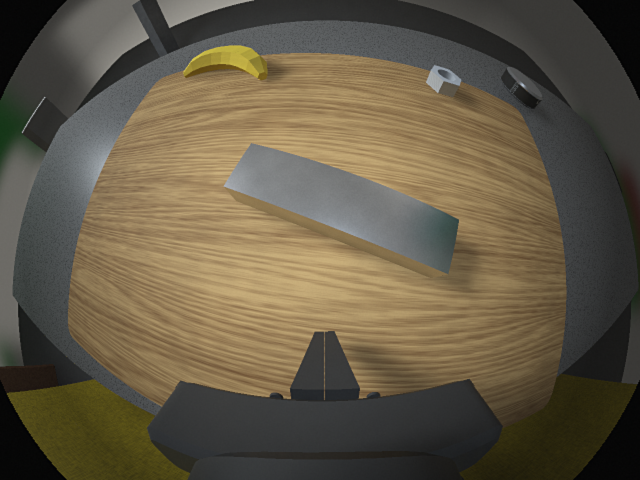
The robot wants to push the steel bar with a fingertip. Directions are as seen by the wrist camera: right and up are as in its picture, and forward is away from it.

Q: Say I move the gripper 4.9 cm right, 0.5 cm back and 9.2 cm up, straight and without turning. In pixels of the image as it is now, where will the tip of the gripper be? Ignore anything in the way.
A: [408, 179]

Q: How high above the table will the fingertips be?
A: 4.0 cm

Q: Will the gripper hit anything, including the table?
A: No.

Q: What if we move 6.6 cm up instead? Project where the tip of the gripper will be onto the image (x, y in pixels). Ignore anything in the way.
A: [325, 225]
